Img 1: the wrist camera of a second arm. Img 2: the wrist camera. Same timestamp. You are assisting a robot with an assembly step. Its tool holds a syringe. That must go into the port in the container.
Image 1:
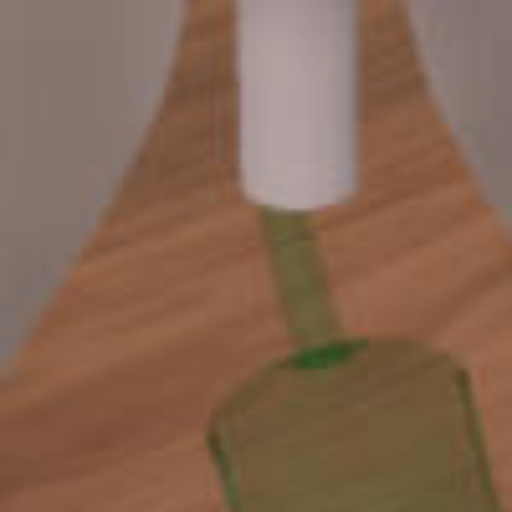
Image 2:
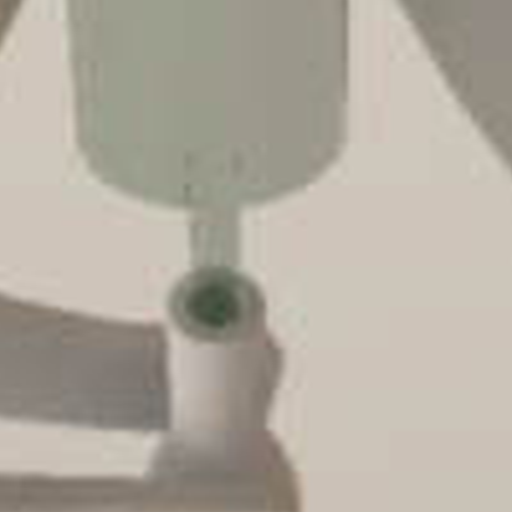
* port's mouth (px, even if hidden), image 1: [299, 184]
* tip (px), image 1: [278, 198]
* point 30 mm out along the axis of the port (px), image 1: [304, 482]
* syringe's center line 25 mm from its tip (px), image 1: [346, 441]
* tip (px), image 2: [215, 312]
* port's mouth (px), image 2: [215, 304]
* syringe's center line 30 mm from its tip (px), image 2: [209, 46]
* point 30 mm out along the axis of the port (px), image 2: [209, 91]
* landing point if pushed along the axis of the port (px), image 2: [216, 319]
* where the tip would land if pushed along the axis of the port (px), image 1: [277, 185]
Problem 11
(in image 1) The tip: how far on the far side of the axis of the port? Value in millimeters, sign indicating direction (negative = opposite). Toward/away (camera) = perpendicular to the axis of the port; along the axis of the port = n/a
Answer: 0.0
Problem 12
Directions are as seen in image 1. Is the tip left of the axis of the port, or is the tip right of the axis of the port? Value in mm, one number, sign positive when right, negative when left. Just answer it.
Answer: -1.7
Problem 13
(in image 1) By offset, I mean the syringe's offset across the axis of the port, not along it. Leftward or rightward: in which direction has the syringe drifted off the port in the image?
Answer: Leftward
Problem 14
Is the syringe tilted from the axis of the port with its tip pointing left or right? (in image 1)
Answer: left
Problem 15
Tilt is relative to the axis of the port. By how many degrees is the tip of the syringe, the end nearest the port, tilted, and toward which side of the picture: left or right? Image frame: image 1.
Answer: 12° to the left
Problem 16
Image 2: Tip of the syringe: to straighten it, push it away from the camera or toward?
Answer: Away
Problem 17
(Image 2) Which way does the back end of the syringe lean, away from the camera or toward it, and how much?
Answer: Away from the camera, 12 degrees.
